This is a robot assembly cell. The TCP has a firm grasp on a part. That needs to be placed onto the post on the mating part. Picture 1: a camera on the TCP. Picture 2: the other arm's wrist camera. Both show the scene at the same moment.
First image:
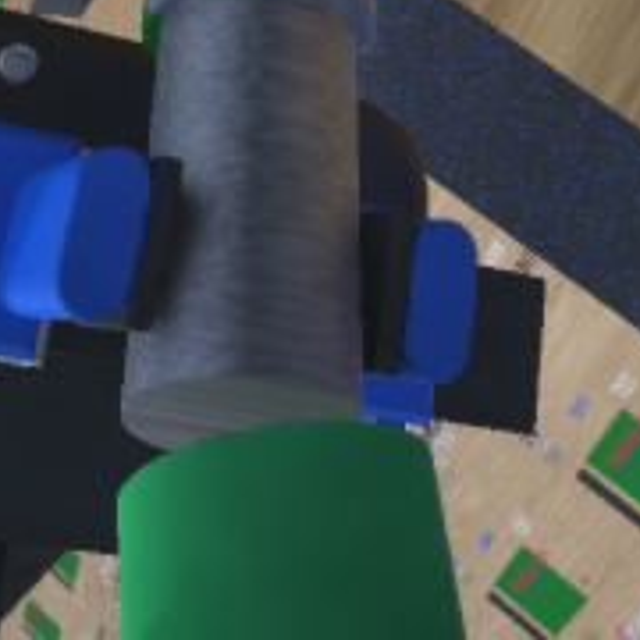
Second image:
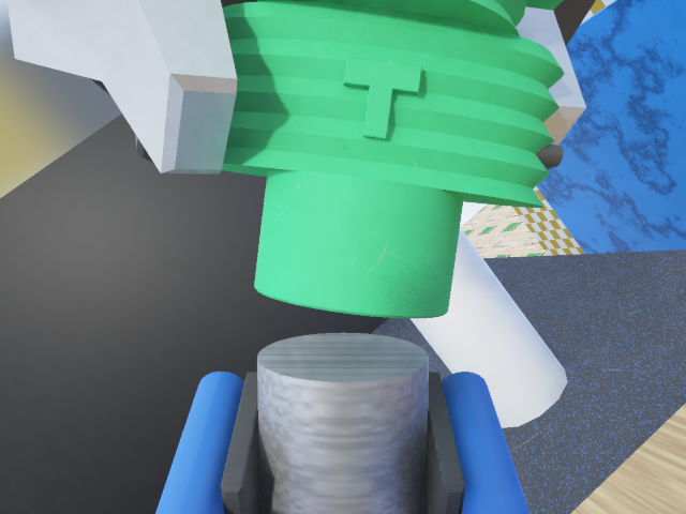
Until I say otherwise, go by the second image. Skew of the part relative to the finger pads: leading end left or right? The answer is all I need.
left
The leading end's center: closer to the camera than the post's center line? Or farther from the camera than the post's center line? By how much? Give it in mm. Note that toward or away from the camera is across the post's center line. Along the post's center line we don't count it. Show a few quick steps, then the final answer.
The second image: leading end at (350, 298), post at (342, 353)
The first image: leading end at (276, 477), post at (242, 420)
Let g be the gap along the axis, d the offset away from the second image's camera, and s the offset to the right in the second image
s ≈ 0.9 mm
In the second image it looks 6.7 mm out along the axis: 0.96 g + 0.28 d = 6.7
In the first image it looks 3.8 mm out along the axis: 0.95 g - 0.29 d + 0.12 s = 3.8
Solving: g = 5.5 mm, d = 5.2 mm
Final answer: farther, 5.2 mm
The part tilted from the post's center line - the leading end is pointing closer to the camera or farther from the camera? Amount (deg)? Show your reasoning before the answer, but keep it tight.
If it were straight, the part would be seen about 79° from end-on
It's seen about 82° from end-on
Its back end leans 82 - 79 = 3° farther from the camera, so its leading end points closer to the camera
Final answer: closer, 3 deg
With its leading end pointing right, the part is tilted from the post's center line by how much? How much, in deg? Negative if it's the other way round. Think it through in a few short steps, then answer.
Leading end at (350, 298)
30 mm back along its center line: (382, 53)
If it were straight, that would be at (351, 48)
The difference has a component of 31.3 px right
At about 8.4 px/mm, that's 31.3 / 8.4 = 3.7 mm
Its back end leans asin(3.7 / 30) = 7° that way, so its leading end points left
Final answer: -7
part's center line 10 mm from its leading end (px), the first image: (292, 631)
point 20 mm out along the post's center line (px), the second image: (342, 180)
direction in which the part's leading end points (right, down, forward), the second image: [-0.12, 0.99, 0.06]
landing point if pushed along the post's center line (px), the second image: (350, 342)
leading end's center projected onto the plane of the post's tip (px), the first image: (278, 401)
